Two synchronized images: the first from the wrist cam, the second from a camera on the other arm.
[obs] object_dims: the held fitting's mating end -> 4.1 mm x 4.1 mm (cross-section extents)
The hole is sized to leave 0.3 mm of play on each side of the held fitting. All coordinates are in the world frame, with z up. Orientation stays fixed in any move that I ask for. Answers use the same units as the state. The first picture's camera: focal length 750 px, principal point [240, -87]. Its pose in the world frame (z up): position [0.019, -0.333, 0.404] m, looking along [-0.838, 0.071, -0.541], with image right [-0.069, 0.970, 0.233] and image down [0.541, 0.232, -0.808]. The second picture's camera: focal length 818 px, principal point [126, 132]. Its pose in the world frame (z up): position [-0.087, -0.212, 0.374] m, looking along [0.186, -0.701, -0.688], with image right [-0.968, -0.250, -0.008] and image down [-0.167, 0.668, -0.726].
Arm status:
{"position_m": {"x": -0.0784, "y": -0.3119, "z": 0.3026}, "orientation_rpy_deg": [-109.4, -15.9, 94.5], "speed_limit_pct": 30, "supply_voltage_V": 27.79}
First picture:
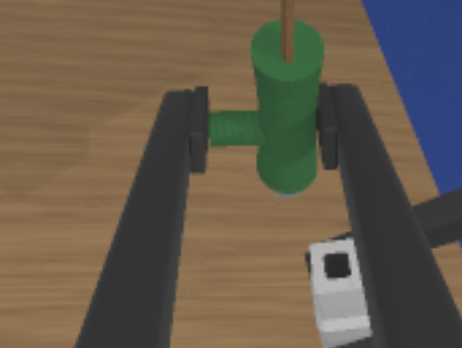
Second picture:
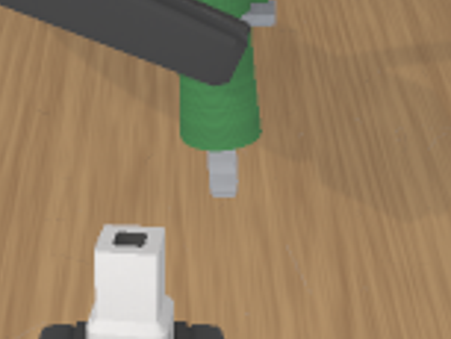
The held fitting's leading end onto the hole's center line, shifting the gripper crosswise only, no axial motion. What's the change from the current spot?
{"x": 0.0132, "y": 0.0086, "z": 0.0023}
